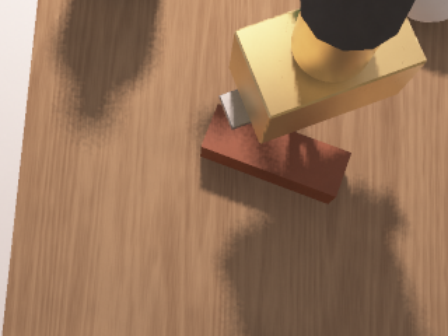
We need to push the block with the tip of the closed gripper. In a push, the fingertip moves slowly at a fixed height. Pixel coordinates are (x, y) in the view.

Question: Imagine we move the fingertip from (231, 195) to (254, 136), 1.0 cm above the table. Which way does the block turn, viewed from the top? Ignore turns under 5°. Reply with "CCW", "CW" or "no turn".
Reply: CW
